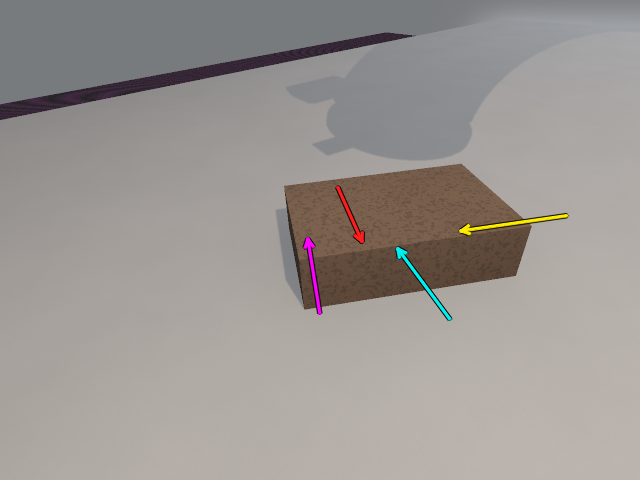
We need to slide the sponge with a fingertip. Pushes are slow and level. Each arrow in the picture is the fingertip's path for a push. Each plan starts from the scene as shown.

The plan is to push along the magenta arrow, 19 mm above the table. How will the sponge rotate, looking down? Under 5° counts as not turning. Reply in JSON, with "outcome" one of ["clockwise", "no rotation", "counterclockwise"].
{"outcome": "clockwise"}

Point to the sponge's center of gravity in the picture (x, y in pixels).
[392, 227]

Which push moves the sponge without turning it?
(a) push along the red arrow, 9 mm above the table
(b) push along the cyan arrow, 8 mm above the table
(b)
